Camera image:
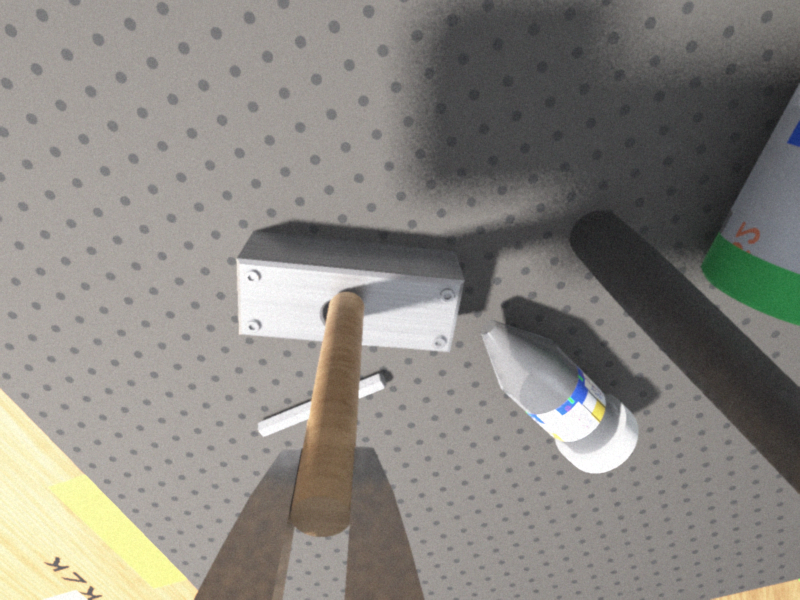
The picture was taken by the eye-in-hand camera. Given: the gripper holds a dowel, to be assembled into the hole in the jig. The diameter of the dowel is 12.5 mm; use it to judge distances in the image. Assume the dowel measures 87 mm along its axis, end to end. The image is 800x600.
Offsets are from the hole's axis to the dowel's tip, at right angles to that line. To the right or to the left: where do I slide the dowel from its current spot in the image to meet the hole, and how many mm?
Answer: To the left, 2.2 mm
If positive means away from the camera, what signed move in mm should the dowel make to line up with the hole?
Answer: +4.9 mm
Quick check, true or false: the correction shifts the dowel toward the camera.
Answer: False
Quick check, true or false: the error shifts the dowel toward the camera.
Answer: True
